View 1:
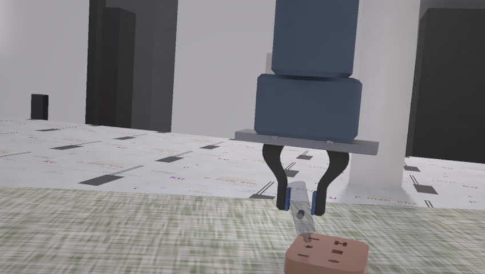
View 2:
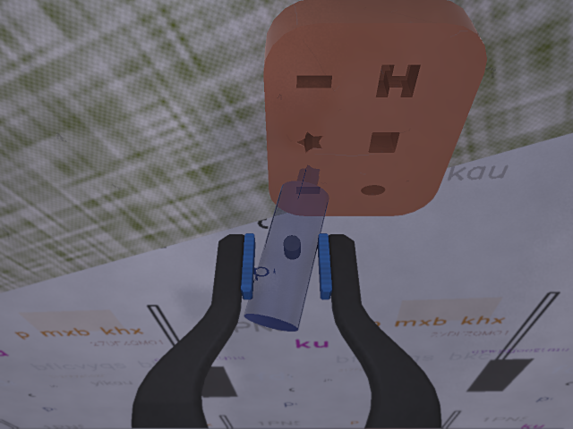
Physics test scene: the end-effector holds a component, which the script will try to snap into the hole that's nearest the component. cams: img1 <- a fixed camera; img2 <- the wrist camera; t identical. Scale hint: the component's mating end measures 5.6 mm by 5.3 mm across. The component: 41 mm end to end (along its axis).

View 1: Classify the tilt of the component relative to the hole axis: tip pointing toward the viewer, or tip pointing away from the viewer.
Away
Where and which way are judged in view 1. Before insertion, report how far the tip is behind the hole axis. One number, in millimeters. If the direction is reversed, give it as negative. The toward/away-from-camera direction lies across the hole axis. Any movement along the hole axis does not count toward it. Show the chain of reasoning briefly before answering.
View 1: tip at (308, 241), hole at (308, 246)
View 2: tip at (310, 170), hole at (310, 142)
Let g be the gap along the axis, d the offset away from view 1's camera, and s the offset to the right in view 1
s ≈ -0.7 mm
In view 1 it looks 3.3 mm out along the axis: 0.95 g + 0.32 d = 3.3
In view 2 it looks 7.2 mm out along the axis: 0.66 g - 0.75 d - 0.06 s = 7.2
Solving: g = 5.2 mm, d = -5.0 mm
Final answer: -5.0
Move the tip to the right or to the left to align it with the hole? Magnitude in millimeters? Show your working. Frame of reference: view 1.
Tip at (308, 241), hole at (308, 246)
Gap along the axis ≈ 5.2 mm
Pushed straight in, it lands at (307, 249)
Its miss has a component of 1.1 px to the left
Scale that way ≈ 1.53 px/mm
Offset = 1.1 / 1.53 = 0.7 mm
Final answer: 0.7 mm right
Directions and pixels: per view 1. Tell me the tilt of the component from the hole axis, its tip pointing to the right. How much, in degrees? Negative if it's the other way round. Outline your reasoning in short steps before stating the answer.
Tip at (308, 241)
30 mm back along its center line: (298, 199)
If it were straight, that would be at (312, 196)
The difference has a component of 12.8 px to the left
At about 1.57 px/mm, that's 12.8 / 1.57 = 8.2 mm
Its tail end leans asin(8.2 / 30) = 16° that way, so its tip points to the right
Final answer: 16
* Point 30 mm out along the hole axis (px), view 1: (312, 202)
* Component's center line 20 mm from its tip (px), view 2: (293, 239)
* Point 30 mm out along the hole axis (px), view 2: (315, 235)
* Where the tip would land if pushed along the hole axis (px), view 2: (310, 157)
